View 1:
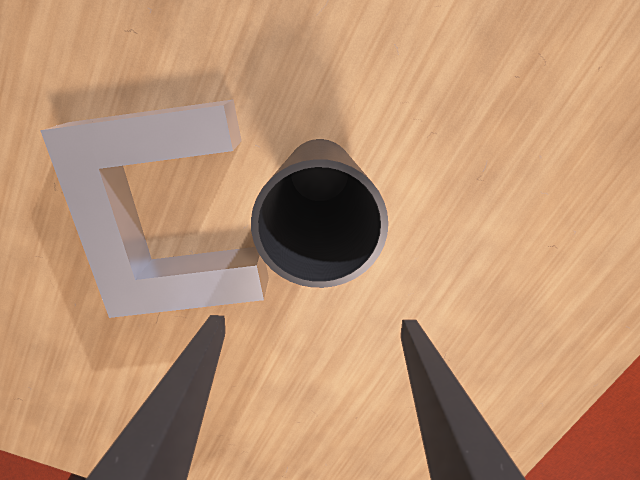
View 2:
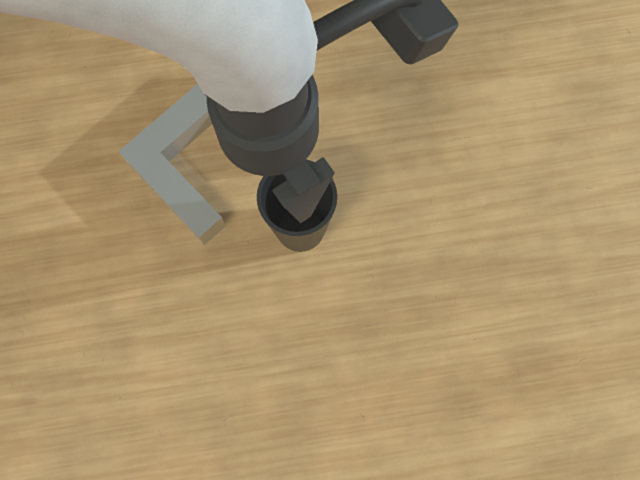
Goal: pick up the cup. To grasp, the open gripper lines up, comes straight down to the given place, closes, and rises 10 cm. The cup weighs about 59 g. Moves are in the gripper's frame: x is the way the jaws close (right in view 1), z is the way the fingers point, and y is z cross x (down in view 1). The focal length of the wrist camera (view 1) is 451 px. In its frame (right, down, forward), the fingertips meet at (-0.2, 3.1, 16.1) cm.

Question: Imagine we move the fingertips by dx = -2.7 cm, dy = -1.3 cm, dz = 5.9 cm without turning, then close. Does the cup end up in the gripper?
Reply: No

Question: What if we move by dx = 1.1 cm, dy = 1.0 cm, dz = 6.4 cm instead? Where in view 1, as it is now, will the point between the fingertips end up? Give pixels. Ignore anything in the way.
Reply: (337, 270)

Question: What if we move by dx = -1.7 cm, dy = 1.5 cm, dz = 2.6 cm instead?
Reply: (274, 319)
